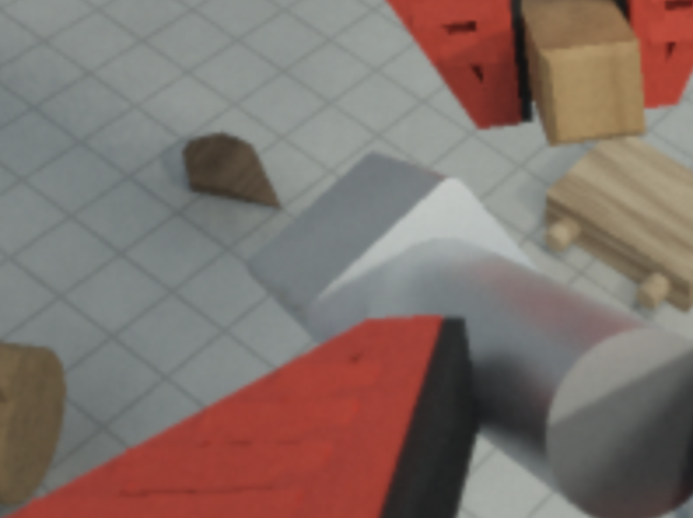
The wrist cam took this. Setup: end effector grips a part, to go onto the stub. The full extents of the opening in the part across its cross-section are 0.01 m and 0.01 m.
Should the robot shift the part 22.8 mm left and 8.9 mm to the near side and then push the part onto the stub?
Not yet. That move goes the wrong way. Swing the part's tail end 18 deg left and 9 deg to the far side, pivoting on its leading end. Turn it 31 deg clockwise, as seen from its tail end. Move the part 22.8 mm right and 8.9 mm to the near side. Then push it straight on.
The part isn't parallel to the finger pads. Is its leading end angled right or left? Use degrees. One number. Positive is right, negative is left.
-31
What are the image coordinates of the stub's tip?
(594, 96)
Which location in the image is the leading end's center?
(367, 266)
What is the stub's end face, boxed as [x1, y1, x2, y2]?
[549, 52, 638, 140]
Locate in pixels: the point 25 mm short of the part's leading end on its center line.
(464, 324)
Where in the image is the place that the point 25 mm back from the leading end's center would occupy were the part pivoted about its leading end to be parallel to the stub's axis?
(366, 401)
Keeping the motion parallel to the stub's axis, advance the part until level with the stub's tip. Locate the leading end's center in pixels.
(367, 235)
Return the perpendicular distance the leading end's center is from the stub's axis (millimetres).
24.5
